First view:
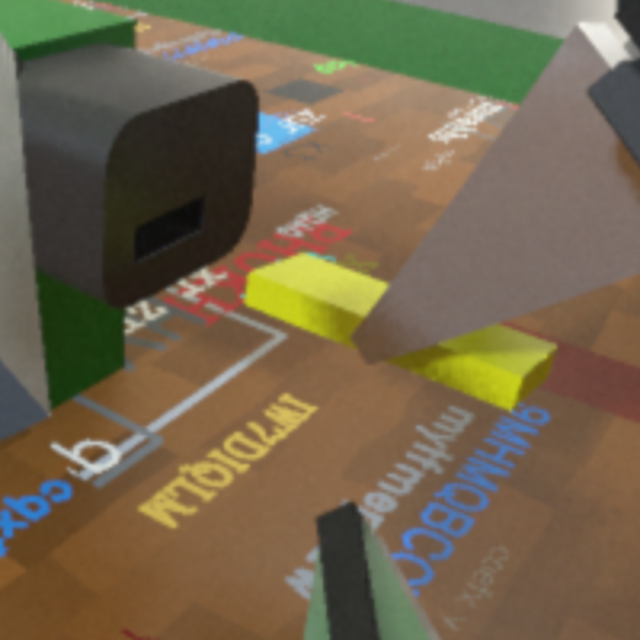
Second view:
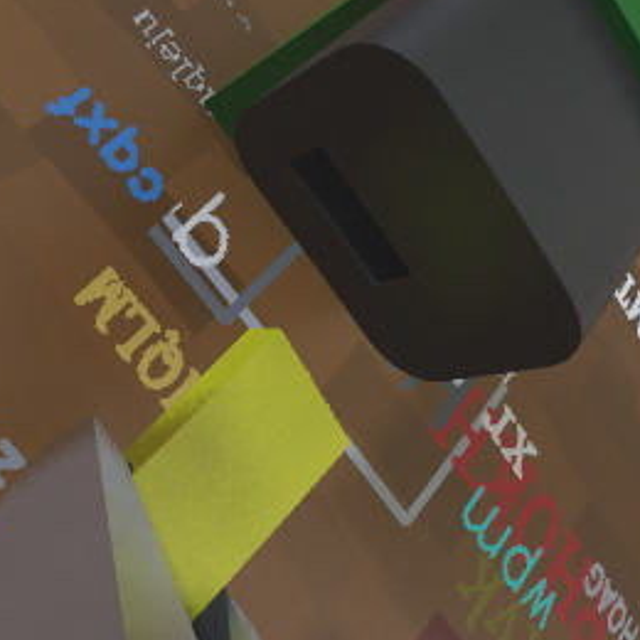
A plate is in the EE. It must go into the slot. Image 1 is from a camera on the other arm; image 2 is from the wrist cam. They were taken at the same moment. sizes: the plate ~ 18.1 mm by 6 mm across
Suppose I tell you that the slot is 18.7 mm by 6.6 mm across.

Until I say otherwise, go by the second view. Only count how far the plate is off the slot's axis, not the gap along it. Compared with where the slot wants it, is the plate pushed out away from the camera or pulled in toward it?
Pushed out
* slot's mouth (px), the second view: [349, 217]

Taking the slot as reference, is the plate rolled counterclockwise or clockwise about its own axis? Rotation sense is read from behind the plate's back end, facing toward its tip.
clockwise

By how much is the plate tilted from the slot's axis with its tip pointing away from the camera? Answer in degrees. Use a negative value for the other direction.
0
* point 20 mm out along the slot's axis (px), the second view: [243, 321]
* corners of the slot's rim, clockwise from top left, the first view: [136, 227], [205, 196], [202, 229], [134, 263]
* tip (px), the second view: [301, 385]
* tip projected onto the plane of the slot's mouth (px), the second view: [363, 318]
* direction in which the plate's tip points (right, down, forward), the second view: [0.66, -0.64, 0.39]
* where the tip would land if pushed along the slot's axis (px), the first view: [214, 253]
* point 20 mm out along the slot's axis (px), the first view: [266, 265]
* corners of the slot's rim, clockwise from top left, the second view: [287, 161], [319, 145], [411, 275], [376, 285]

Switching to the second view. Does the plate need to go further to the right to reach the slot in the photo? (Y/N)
N

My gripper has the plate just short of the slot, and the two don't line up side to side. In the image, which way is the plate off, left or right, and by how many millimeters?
Right, 10 mm
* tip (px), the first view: [274, 277]
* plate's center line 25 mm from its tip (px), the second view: [166, 528]
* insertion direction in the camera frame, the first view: [-0.79, -0.27, 0.55]
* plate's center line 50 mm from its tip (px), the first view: [531, 375]
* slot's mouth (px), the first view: [171, 228]
